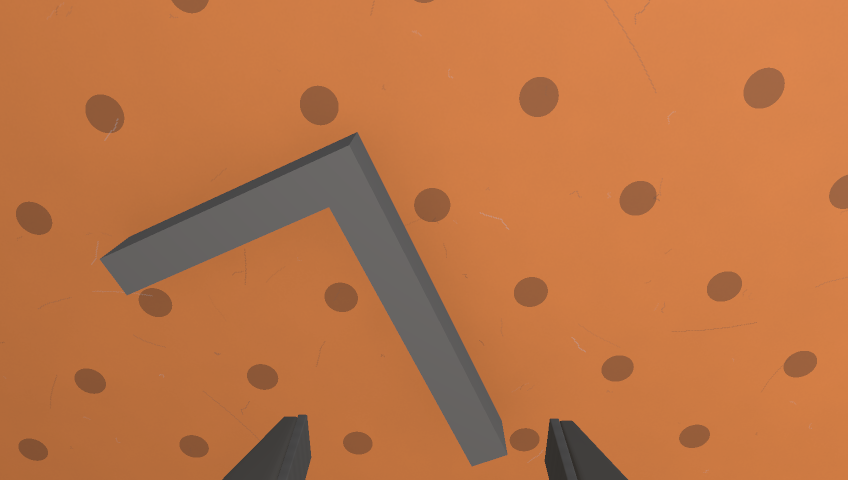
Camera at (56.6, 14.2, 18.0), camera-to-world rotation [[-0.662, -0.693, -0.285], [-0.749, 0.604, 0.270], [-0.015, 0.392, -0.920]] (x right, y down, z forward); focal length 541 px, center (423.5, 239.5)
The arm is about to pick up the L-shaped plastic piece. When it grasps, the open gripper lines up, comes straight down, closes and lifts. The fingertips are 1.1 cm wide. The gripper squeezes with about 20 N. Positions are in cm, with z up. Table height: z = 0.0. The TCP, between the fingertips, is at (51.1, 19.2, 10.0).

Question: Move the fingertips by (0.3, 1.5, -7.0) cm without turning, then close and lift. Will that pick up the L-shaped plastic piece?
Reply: No

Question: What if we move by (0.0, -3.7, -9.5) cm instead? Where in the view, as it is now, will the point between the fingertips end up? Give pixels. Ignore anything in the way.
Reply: (515, 172)

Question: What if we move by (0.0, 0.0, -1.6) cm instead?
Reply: (428, 382)

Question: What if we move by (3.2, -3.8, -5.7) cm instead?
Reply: (457, 121)

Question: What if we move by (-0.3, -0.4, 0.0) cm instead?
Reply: (457, 435)

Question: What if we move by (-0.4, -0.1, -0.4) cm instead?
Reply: (445, 429)

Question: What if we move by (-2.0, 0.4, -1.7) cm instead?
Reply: (471, 443)
